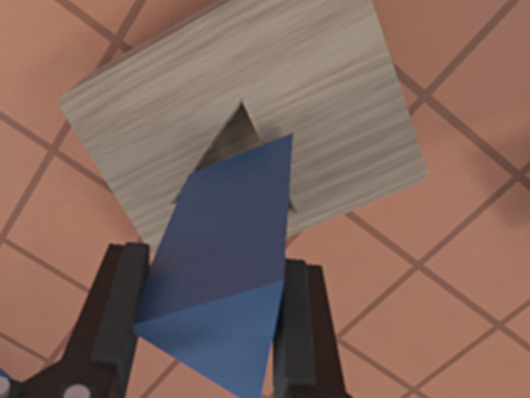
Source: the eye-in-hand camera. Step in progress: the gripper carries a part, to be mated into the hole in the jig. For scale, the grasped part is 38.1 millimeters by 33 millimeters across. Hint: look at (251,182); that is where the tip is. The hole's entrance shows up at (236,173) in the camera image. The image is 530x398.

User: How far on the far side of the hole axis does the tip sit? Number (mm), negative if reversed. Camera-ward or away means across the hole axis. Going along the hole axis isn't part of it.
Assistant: 1.9

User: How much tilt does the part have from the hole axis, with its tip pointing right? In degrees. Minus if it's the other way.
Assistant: 4.6

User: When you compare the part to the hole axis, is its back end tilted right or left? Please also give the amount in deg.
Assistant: left, 4.6°

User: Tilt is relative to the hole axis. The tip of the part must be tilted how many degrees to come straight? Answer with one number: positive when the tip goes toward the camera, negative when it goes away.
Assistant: -2.5°

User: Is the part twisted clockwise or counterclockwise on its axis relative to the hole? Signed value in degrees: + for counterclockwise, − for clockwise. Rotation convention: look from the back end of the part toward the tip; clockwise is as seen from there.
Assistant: -31.9

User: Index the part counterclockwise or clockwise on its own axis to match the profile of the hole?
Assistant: counterclockwise

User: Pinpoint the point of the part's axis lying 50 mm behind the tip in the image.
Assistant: (236,259)

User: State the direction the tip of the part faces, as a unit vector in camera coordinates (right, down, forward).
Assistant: [0.16, -0.56, 0.81]

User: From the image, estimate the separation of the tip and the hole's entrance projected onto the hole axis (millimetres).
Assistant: 2.7 mm

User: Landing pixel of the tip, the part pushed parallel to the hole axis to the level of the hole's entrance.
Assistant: (251,179)

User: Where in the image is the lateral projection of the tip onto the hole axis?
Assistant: (236,176)

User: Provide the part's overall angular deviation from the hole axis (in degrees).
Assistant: 5.2°

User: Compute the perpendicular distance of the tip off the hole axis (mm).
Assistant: 5.7 mm
